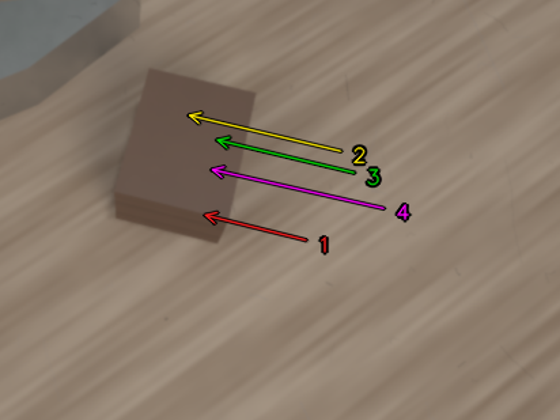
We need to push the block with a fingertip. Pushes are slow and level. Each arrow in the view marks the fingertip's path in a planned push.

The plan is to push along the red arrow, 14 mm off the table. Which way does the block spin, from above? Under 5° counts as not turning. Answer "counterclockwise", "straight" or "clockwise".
clockwise
